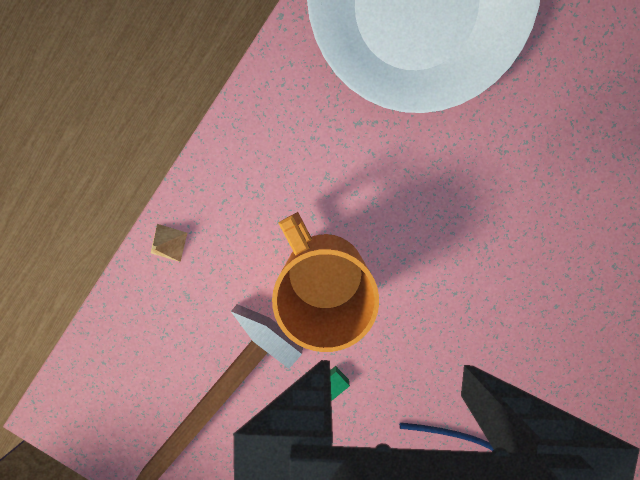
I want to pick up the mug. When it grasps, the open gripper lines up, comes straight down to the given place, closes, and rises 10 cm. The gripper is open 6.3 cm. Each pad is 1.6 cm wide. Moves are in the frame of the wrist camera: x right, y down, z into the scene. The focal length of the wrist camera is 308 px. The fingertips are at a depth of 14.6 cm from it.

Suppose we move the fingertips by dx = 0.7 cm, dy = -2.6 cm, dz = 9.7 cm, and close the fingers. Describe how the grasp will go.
It's held firmly, and lifts cleanly.
